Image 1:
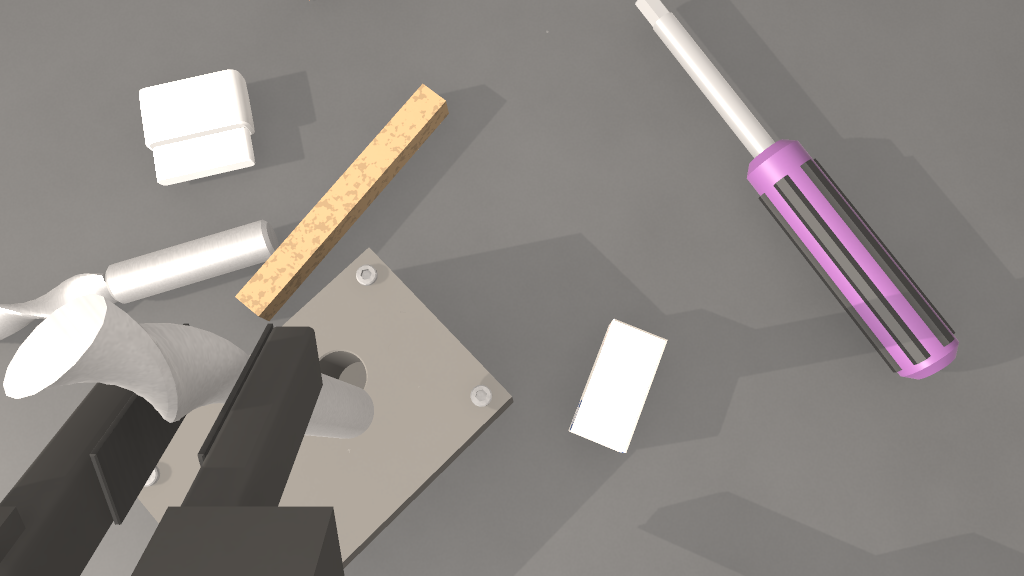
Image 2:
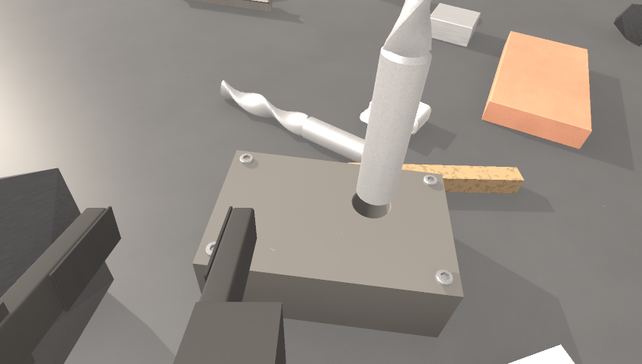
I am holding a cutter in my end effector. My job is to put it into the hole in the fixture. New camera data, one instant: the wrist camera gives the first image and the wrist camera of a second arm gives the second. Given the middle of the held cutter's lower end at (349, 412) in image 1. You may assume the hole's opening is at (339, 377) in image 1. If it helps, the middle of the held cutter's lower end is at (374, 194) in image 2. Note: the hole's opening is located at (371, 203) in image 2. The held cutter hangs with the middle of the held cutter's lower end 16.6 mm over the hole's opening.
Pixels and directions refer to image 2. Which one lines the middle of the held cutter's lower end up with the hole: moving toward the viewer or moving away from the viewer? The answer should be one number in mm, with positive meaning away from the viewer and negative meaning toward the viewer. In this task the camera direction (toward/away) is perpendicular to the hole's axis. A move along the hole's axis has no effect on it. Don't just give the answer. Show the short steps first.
Image 2: leading end at (374, 194), hole at (371, 203)
Image 1: leading end at (349, 412), hole at (339, 377)
Let g be the gap along the axis, d the offset away from image 2's camera, and s the offset to the right in image 2
s ≈ 0.4 mm
In image 2 it looks 3.0 mm out along the axis: 0.69 g + 0.73 d = 3.0
In image 1 it looks 6.6 mm across the axis (down is positive): -0.6 d - 0.8 s = 6.6
Solving: g = 16.5 mm, d = -11.5 mm
So: 11.5
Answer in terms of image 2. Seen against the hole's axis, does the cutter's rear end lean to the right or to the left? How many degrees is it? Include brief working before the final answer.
Leading end at (374, 194)
50 mm back along its center line: (409, 40)
If it were straight, that would be at (410, 44)
The difference has a component of 2.6 px to the left
At about 4.4 px/mm, that's 2.6 / 4.4 = 0.6 mm
Its rear end leans asin(0.6 / 50) = 1° that way, so its leading end points to the right
So: 1 deg left
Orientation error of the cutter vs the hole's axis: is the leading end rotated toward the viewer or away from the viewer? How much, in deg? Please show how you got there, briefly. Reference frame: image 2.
Leading end at (374, 194)
50 mm back along its center line: (409, 40)
If it were straight, that would be at (410, 44)
The difference has a component of 3.1 px away from the viewer
At about 1.89 px/mm, that's 3.1 / 1.89 = 1.6 mm
Its rear end leans asin(1.6 / 50) = 2° that way, so its leading end points toward the viewer
So: 2 deg toward
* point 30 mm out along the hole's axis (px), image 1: (305, 366)
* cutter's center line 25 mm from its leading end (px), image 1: (317, 404)
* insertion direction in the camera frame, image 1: [0.01, 0.21, 0.98]
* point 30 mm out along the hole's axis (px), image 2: (386, 139)
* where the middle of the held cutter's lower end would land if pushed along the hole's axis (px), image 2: (366, 226)
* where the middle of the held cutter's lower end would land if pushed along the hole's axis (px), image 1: (364, 414)
